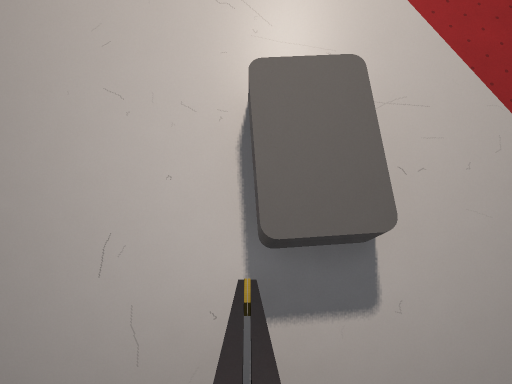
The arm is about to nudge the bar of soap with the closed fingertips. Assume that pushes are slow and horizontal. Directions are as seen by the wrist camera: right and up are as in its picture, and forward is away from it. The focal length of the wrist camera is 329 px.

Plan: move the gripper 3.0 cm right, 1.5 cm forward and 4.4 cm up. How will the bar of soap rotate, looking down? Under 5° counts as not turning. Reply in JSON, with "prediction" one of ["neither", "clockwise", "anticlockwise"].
{"prediction": "anticlockwise"}

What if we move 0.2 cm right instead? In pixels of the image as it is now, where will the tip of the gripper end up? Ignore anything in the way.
(251, 284)
